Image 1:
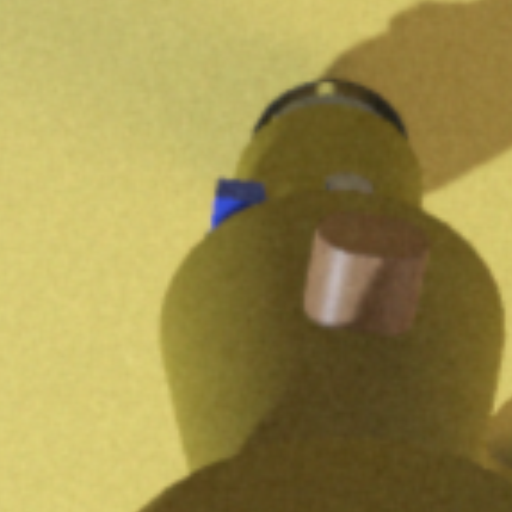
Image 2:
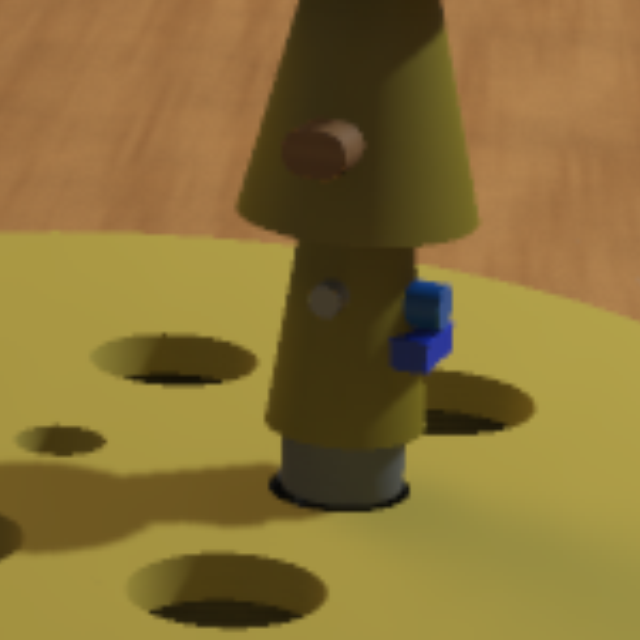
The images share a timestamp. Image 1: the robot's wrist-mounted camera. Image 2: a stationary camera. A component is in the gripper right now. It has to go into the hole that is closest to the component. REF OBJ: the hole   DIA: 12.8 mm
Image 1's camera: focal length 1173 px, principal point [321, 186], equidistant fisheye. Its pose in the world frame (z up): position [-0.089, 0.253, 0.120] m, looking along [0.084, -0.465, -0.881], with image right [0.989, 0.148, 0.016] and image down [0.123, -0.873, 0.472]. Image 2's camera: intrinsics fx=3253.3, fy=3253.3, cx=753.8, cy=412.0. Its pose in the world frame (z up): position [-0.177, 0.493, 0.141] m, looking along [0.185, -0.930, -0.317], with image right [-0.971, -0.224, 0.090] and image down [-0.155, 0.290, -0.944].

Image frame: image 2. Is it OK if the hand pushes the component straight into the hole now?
Yes. It's lined up and straight, so slide it straight in.
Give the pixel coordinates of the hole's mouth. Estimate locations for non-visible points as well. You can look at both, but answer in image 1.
[329, 153]
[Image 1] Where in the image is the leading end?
[327, 154]
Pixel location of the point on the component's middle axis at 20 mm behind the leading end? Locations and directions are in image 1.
[330, 280]
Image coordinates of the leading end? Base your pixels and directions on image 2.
[341, 485]
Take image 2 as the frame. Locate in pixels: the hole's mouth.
[339, 487]
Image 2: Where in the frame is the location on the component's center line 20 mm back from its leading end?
[353, 289]
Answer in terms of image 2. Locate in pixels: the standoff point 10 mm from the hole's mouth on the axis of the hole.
[344, 390]
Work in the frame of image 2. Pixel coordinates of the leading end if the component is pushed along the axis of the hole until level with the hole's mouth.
[341, 487]
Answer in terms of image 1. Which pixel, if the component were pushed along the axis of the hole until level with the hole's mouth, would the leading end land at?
[327, 153]
